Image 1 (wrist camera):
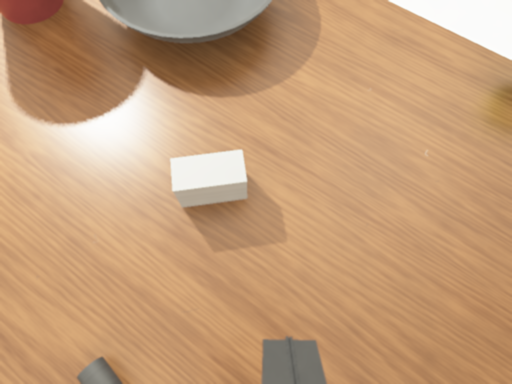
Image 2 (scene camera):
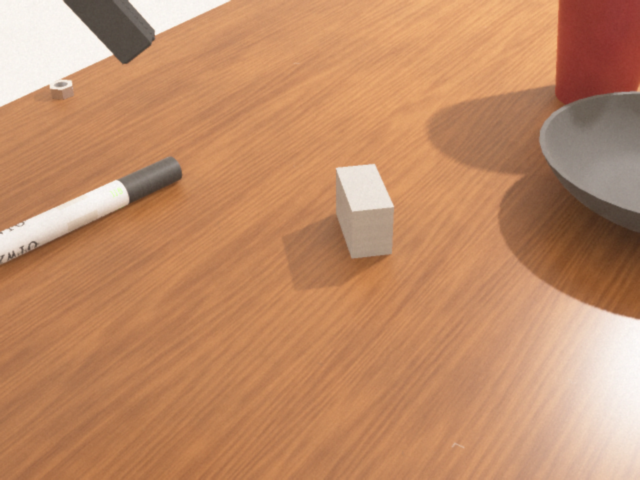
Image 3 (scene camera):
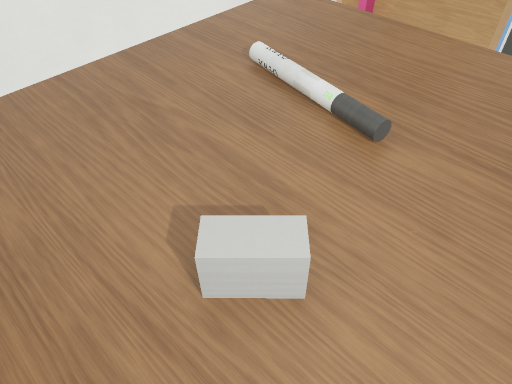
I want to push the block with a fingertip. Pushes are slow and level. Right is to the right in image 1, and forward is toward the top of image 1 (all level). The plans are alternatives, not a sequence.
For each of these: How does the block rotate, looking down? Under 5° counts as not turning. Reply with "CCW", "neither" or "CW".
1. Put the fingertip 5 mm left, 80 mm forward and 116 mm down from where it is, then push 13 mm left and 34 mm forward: CCW
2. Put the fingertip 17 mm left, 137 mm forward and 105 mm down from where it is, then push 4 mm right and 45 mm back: CW
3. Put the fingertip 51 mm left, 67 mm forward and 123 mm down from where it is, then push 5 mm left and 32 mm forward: CW
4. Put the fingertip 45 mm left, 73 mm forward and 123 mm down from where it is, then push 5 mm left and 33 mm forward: CW
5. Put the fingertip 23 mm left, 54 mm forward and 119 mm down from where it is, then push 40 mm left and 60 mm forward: CW
